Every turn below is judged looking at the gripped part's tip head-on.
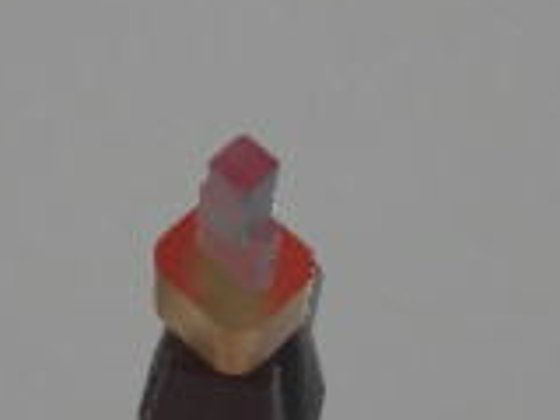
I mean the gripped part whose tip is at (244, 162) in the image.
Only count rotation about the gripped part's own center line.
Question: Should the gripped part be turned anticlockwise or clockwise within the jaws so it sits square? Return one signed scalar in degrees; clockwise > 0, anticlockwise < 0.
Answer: -32
